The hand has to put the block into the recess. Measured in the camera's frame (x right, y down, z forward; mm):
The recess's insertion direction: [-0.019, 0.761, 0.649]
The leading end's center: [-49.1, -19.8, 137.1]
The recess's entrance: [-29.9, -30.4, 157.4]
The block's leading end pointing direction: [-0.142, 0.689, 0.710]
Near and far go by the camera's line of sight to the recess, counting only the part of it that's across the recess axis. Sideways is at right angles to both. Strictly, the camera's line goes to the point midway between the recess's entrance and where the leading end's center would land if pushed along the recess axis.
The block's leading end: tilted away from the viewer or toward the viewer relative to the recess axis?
away
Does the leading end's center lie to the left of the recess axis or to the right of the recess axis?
left
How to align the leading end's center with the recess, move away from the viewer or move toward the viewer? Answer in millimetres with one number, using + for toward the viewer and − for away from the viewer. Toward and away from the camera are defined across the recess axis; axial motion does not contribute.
-16
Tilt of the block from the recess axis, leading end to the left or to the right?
left
